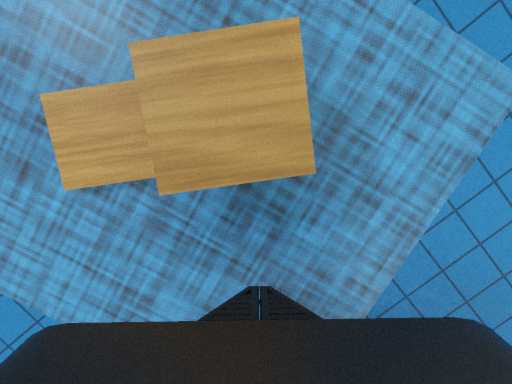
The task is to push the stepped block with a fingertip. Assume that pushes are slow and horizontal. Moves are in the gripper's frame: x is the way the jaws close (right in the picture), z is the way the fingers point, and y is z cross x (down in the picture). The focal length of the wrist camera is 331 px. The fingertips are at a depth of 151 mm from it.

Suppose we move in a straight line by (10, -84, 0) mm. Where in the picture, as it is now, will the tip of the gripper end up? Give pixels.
(280, 102)

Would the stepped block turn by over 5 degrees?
Yes.
